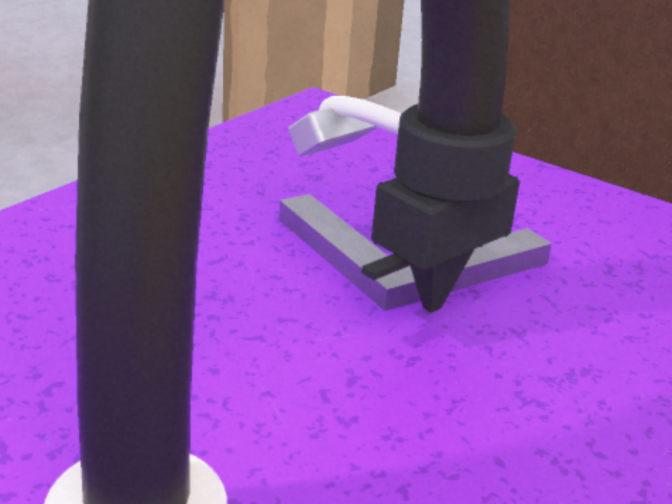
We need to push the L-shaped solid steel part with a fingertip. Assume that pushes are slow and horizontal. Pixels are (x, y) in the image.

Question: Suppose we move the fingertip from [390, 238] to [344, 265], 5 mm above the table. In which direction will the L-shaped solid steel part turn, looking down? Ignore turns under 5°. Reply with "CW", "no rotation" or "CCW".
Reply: CCW
